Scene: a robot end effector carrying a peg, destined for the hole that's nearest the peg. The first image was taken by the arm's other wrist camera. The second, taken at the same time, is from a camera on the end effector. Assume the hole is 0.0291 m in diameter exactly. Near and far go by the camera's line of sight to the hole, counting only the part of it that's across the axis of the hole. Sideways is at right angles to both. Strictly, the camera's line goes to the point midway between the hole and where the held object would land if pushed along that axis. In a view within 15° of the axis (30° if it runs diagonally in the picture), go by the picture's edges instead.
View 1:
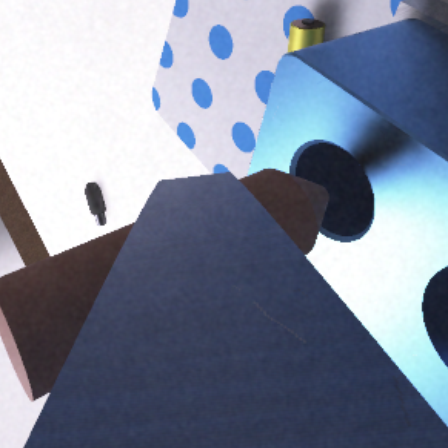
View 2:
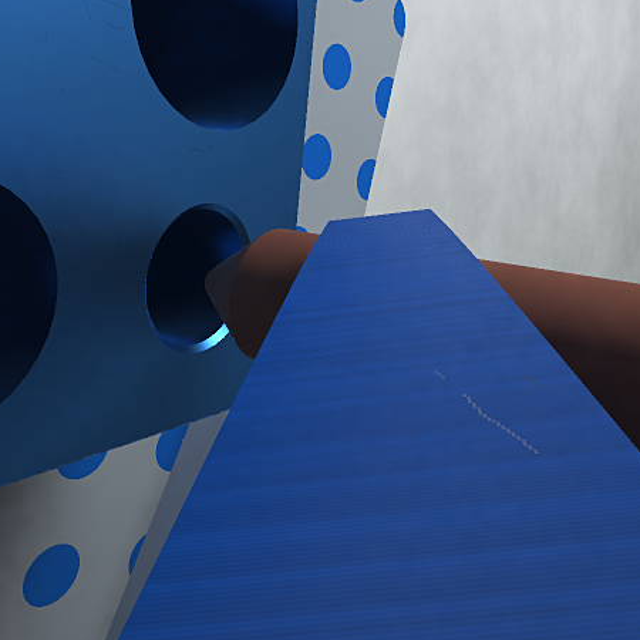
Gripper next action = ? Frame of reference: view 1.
It's lined up and straight, so guide it straight in.
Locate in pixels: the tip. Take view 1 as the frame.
(321, 194)
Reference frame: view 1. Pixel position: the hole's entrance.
(328, 191)
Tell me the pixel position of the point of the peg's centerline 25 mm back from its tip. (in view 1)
(255, 225)
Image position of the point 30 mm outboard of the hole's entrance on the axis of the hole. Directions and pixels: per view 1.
(250, 228)
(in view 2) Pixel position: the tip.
(214, 281)
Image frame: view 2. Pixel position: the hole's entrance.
(203, 278)
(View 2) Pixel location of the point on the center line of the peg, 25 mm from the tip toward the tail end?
(312, 302)
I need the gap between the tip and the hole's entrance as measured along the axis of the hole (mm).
3
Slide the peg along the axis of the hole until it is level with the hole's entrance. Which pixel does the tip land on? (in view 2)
(203, 279)
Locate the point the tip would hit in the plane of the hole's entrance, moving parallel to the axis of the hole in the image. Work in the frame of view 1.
(328, 190)
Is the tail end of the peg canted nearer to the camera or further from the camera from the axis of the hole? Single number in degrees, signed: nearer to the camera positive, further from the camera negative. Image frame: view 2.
0
